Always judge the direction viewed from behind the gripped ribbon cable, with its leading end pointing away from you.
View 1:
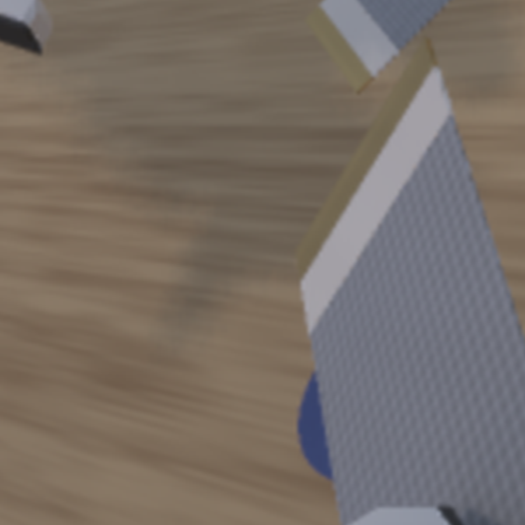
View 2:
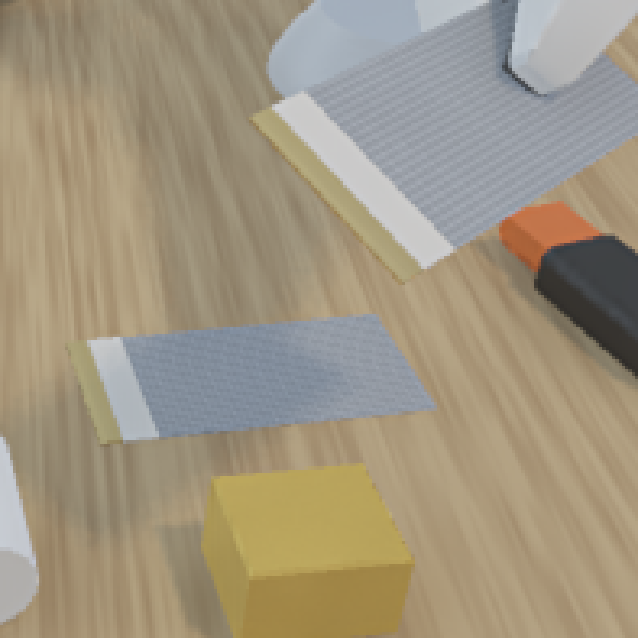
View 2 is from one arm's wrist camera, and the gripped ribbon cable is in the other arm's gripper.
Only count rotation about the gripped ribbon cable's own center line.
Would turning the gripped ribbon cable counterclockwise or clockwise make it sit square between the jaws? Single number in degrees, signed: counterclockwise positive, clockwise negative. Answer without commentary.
21

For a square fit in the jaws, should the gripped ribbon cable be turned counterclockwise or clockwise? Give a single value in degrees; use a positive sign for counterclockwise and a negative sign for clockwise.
21
